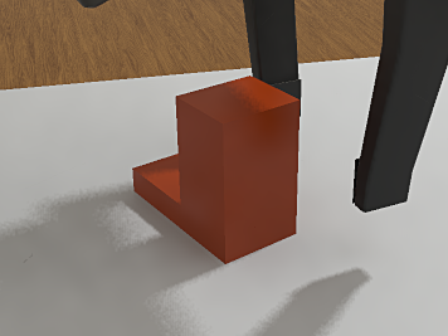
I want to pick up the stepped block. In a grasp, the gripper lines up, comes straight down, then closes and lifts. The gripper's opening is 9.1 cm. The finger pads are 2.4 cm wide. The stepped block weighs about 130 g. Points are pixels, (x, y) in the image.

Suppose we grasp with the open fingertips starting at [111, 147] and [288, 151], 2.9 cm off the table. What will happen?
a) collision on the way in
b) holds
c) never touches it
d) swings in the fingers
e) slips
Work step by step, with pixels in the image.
Way in: clear.
The fingers overlap it by 4.2 cm from their tips.
They meet a corner or a slope.
That's too steep for friction to hold.
Answer: e
